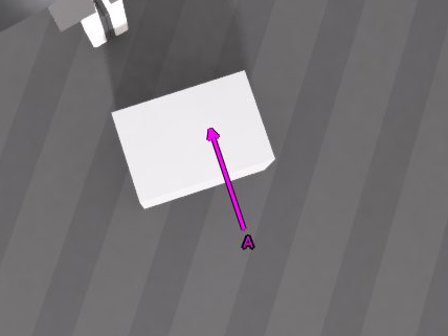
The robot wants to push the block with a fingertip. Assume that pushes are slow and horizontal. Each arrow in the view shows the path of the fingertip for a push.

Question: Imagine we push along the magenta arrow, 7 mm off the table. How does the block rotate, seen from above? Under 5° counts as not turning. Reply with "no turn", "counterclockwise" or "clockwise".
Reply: counterclockwise
